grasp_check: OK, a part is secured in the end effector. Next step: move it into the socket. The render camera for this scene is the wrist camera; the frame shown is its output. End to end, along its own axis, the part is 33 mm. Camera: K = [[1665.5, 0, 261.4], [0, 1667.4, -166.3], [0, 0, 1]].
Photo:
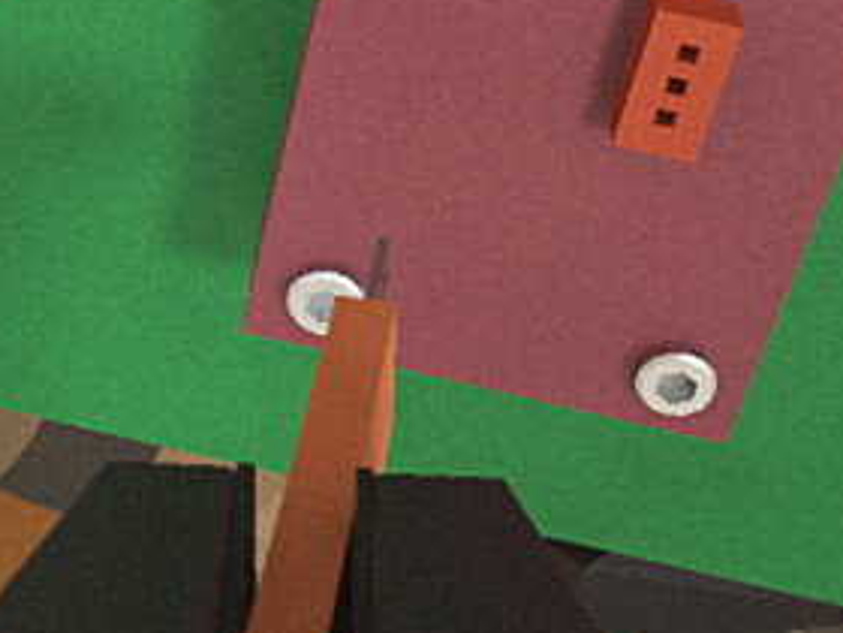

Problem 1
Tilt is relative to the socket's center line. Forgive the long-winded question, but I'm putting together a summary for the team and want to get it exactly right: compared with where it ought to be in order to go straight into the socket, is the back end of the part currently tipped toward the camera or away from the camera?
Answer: Toward
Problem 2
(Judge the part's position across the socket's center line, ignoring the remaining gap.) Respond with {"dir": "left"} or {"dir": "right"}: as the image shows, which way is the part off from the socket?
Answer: {"dir": "left"}
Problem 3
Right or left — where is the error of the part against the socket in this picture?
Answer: Left
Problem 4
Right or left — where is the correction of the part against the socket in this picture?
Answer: Right
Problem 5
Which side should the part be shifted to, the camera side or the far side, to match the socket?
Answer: The camera side, 6.6 mm.
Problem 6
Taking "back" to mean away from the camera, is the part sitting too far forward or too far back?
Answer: too far back
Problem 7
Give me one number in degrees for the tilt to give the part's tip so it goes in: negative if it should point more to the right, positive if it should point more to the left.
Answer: +4.9°
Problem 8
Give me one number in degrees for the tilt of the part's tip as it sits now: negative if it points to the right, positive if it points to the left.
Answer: -4.9°
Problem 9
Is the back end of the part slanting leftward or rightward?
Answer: It slants leftward.
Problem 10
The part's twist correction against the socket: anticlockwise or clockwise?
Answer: The twist correction is clockwise.
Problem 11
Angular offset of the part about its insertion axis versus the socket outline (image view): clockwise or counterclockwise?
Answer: counterclockwise
